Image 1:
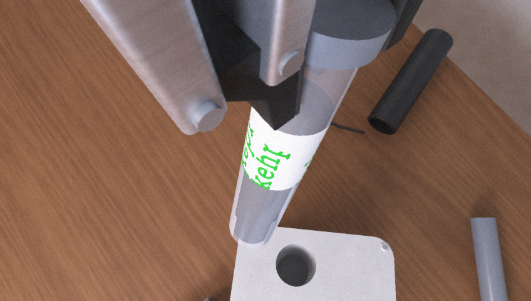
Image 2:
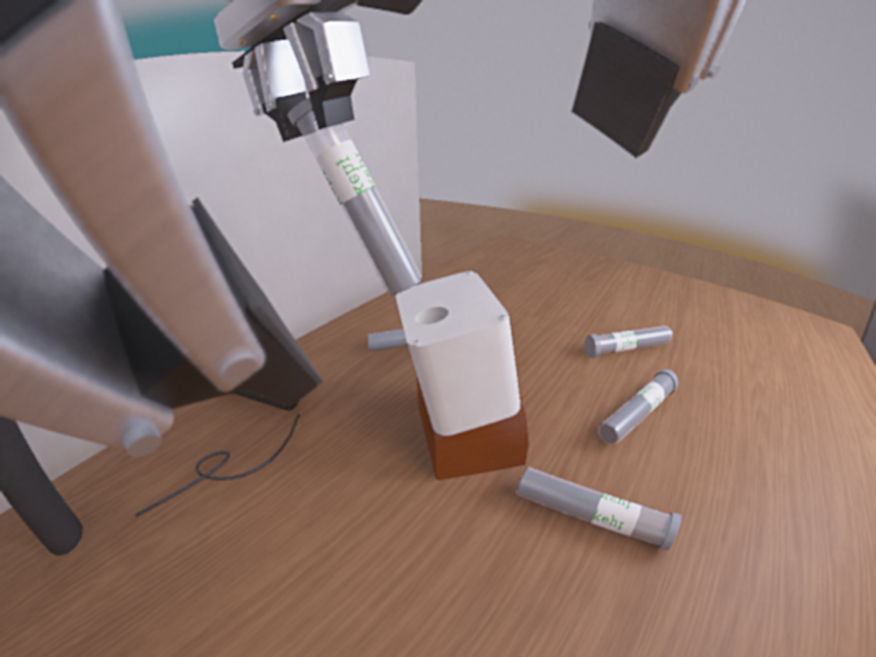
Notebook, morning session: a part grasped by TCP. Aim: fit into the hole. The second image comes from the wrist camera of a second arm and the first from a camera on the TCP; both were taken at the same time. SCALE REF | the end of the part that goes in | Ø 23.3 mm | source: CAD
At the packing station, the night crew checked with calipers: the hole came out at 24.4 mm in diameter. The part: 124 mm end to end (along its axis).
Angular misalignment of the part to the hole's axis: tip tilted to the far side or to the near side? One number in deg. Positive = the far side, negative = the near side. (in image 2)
-10

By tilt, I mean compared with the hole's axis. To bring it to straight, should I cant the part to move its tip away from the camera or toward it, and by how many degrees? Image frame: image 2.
Tip away from the camera, 10°

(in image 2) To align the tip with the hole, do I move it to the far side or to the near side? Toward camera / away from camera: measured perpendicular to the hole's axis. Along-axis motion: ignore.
far side

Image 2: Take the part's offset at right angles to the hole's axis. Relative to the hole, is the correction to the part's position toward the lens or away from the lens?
Away from the lens
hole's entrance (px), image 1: (295, 264)
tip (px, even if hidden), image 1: (251, 226)
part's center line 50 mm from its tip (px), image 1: (268, 177)
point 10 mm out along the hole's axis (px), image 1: (296, 263)
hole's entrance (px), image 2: (431, 315)
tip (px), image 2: (405, 286)
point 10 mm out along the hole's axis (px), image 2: (428, 302)
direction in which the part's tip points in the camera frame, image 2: [0.44, 0.84, 0.33]
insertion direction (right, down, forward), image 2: [0.22, 0.84, 0.50]
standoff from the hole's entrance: 0.037 m
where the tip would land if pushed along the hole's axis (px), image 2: (419, 338)
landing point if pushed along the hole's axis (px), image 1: (256, 238)
